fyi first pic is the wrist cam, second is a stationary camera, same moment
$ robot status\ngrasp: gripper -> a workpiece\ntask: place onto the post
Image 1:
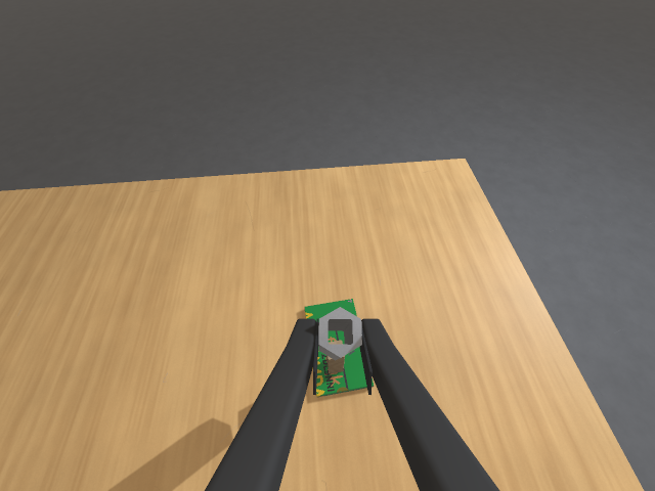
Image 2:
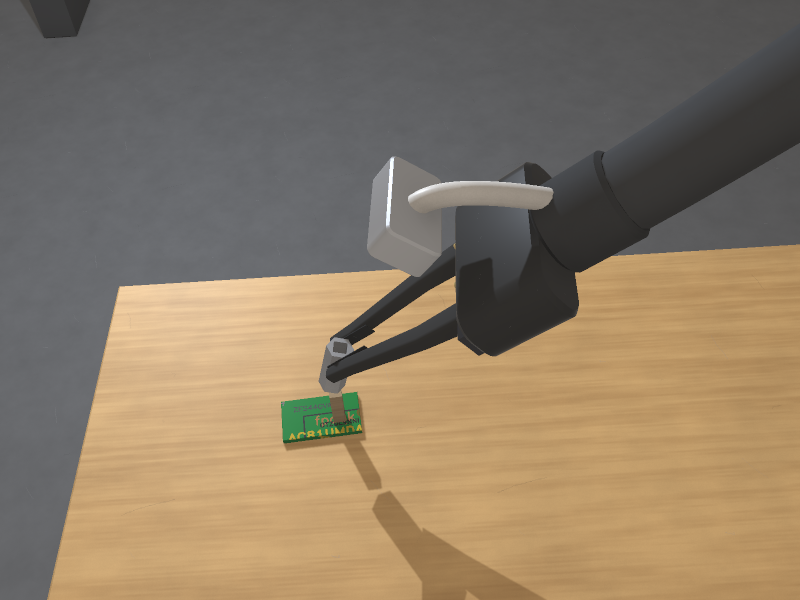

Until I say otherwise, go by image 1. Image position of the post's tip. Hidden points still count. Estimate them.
(335, 349)
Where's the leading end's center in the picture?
(334, 340)
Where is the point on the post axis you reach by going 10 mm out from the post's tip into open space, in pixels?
(335, 343)
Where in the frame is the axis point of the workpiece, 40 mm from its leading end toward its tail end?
(340, 332)
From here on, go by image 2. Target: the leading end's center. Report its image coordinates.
(331, 383)
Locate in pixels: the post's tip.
(335, 392)
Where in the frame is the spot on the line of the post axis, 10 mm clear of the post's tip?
(333, 384)
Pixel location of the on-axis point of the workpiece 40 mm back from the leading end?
(339, 349)
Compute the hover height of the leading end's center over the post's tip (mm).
11 mm
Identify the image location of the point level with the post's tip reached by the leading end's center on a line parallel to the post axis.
(333, 392)
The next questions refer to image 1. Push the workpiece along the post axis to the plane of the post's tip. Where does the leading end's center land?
(334, 347)
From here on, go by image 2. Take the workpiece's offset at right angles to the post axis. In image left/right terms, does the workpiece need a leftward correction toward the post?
No
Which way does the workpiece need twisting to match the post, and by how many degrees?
Counterclockwise, 10°
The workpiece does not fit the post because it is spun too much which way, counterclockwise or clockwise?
clockwise
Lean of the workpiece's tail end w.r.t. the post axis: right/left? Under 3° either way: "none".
right
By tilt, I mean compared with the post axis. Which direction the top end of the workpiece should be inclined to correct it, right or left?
It should be inclined to the left.
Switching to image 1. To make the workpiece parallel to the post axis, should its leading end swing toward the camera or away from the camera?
toward
